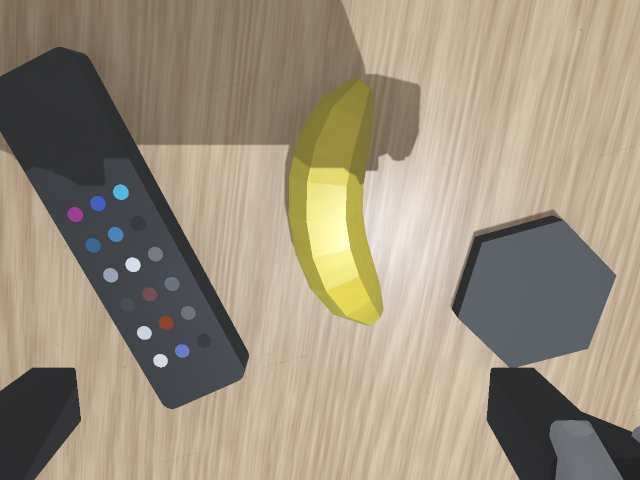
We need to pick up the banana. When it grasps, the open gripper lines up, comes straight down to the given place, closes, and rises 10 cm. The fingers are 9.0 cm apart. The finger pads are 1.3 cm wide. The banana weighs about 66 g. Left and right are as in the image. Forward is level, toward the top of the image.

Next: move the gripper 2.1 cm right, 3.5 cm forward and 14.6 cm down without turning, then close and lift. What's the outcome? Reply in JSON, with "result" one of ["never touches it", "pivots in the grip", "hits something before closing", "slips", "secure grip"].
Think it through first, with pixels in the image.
Open fingertips: [251, 169] and [443, 169]
Their height above the table: 0.7 cm
Way in: clear.
The fingers overlap it by 2.3 cm from their tips.
Width at the pads: 3.6 cm
Once gripped, the pads press on it about 10° from head-on.
Weight: about 66 g
Center of mass: [335, 212], 1.7 cm horizontally from the middle of where it's gripped
The pads can hold that.
Answer: {"result": "secure grip"}
